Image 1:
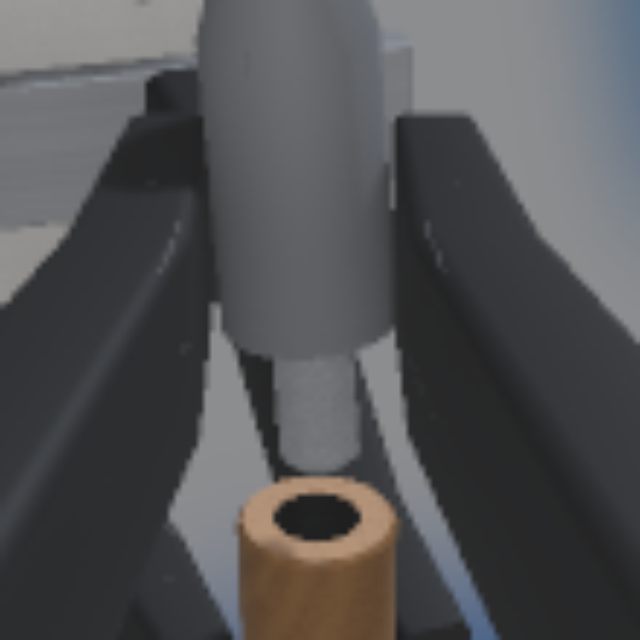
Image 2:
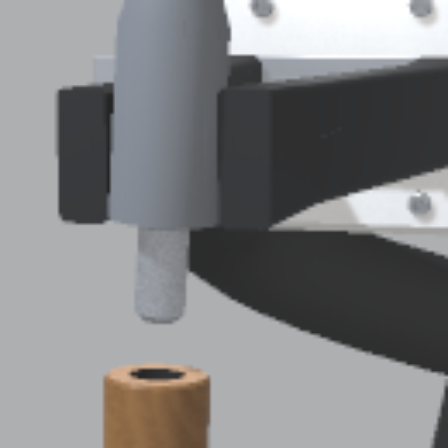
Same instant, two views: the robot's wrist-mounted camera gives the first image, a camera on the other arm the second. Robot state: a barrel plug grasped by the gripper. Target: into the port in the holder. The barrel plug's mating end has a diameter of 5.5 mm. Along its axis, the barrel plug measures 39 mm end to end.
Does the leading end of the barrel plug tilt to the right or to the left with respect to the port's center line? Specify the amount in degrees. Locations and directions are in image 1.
right, 4°

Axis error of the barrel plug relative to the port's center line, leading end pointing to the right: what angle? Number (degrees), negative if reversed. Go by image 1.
4

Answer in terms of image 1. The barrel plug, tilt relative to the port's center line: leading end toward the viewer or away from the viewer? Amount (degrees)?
toward, 4°

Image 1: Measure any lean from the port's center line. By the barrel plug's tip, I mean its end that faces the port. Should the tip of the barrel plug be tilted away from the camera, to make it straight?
Yes

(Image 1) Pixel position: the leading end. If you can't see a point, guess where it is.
x=320, y=460

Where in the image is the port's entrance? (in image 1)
x=317, y=517

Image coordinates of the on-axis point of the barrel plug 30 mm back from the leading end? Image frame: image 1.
x=289, y=55

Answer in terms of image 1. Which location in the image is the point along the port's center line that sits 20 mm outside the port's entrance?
x=315, y=276

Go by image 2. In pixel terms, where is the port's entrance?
x=157, y=374

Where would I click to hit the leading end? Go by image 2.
x=159, y=319

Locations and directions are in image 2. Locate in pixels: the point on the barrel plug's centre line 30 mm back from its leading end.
x=173, y=40

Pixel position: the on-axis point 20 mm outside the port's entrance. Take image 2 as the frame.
x=159, y=189

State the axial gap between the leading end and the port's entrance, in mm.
5.9 mm

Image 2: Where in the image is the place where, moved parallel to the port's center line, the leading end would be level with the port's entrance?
x=158, y=372

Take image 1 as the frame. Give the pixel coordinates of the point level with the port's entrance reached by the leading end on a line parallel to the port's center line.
x=321, y=527

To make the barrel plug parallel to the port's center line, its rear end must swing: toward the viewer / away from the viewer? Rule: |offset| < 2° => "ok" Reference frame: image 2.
away

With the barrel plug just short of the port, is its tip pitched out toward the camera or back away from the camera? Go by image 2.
Back away from the camera
